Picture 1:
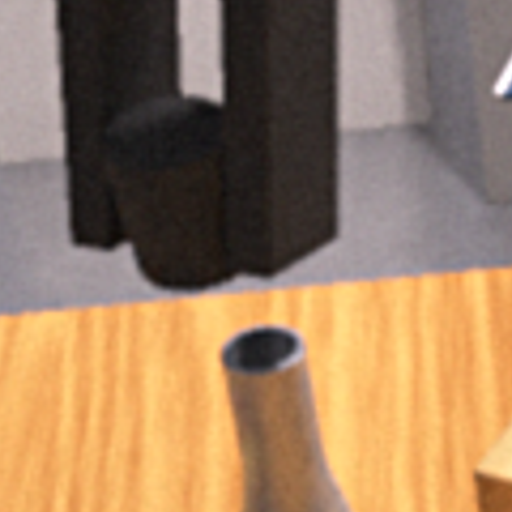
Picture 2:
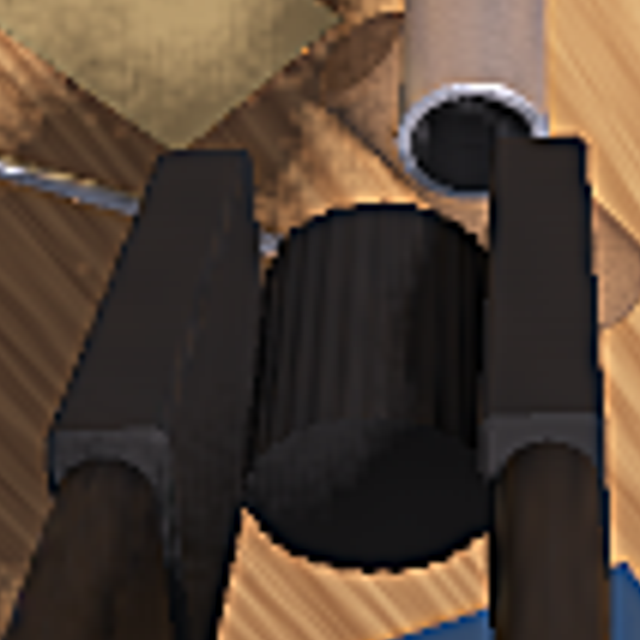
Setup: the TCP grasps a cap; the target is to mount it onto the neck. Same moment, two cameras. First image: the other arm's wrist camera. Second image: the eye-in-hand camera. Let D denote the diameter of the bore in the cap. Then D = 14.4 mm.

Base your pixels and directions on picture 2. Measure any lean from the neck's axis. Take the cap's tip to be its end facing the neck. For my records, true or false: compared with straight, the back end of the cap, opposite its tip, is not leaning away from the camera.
False
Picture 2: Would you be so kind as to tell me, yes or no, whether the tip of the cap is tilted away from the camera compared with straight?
No
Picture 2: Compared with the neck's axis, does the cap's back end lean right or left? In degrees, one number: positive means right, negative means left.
1
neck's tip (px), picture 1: (262, 347)
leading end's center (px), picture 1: (199, 252)
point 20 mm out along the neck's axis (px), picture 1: (240, 232)
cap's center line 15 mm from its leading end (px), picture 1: (176, 167)
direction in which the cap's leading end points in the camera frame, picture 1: [0.11, 0.71, 0.69]
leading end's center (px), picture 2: (382, 282)
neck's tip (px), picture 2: (472, 144)
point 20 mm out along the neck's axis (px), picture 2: (470, 309)
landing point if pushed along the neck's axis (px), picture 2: (390, 154)
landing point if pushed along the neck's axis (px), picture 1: (218, 342)
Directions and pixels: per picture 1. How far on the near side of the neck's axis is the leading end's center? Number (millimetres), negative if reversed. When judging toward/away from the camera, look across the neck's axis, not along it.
-3.4
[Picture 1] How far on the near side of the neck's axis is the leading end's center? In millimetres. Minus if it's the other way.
-3.4
